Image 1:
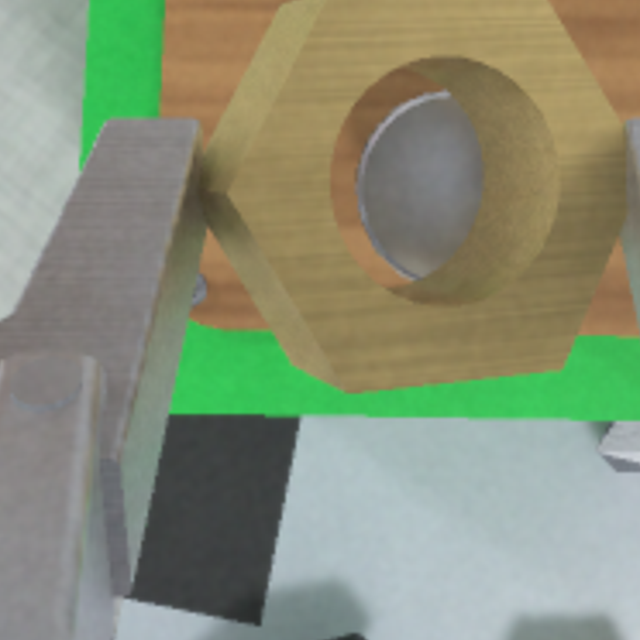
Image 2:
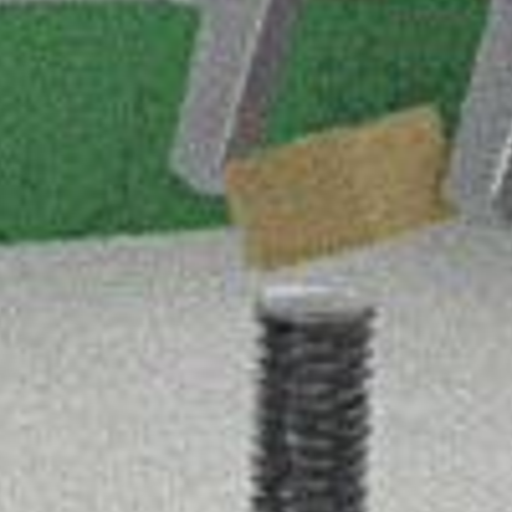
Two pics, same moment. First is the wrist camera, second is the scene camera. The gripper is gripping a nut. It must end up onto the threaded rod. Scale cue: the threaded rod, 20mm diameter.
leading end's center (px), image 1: (382, 175)
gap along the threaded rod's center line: 10.2 mm
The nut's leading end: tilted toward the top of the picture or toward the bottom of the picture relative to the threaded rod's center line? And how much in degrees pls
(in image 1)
0°
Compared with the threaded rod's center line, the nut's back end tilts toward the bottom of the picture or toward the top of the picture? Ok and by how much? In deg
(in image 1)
0°
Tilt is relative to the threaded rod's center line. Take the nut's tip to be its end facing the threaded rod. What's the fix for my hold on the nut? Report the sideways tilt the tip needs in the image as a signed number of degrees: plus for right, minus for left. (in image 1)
20°
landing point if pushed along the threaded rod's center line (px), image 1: (384, 173)
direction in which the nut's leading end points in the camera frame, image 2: [0.27, 0.96, 0.08]
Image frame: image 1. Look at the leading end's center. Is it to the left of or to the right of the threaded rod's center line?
left
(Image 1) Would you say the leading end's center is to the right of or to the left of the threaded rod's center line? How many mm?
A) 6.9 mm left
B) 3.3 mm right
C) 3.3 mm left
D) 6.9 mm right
A
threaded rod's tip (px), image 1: (453, 188)
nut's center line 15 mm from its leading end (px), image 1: (439, 178)
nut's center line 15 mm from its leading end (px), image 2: (328, 147)
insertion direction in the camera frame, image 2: [-0.04, 0.97, 0.23]
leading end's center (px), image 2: (354, 241)
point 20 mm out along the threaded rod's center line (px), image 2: (319, 172)
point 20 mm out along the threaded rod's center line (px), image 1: (459, 193)
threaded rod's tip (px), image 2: (314, 298)
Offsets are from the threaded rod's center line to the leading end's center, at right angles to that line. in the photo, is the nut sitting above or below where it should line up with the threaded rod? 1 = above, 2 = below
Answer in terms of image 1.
1
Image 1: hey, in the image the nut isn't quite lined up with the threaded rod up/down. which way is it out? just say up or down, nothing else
up
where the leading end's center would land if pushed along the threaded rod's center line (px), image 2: (351, 306)
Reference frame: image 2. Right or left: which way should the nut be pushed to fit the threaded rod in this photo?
It should be pushed to the left.
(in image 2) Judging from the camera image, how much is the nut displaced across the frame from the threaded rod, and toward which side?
5.7 mm toward the right
